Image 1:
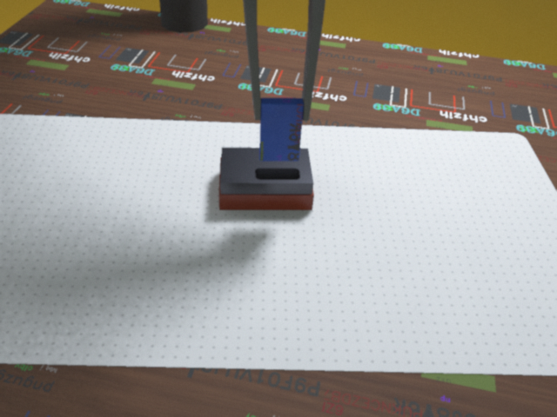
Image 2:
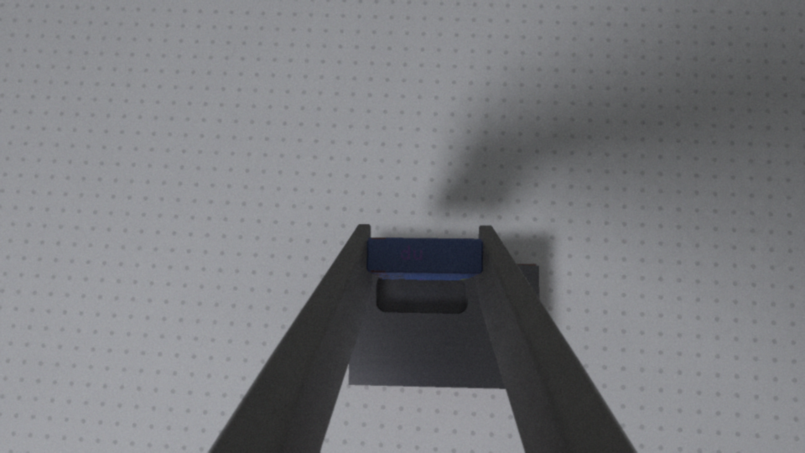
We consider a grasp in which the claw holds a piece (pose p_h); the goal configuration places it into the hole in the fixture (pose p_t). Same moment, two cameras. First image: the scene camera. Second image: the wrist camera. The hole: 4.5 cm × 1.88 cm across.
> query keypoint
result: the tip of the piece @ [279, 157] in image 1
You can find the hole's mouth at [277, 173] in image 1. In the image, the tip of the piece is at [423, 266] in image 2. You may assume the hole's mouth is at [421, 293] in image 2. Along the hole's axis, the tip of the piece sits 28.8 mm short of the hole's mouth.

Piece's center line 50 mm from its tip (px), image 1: [281, 112]
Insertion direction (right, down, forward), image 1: [-0.05, 0.74, 0.67]
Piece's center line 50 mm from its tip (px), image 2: [424, 258]
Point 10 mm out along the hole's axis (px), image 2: [421, 293]
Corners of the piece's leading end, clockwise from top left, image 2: [382, 254], [464, 255], [464, 278], [381, 277]
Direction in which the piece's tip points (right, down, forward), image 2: [0.04, 0.13, 0.99]
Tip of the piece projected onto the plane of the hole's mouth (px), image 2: [423, 270]
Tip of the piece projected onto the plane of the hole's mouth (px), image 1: [277, 181]
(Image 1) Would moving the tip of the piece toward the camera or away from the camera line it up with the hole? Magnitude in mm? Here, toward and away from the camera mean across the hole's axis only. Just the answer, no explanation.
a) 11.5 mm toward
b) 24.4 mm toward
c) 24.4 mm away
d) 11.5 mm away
d
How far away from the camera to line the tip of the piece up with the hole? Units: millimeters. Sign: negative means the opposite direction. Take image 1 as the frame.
11.5
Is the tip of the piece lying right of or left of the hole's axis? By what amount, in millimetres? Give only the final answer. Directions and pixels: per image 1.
Right, 0.5 mm
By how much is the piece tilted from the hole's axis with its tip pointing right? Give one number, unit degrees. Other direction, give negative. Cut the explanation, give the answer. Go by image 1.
0
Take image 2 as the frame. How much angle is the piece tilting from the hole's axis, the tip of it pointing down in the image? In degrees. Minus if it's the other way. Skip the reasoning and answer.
0
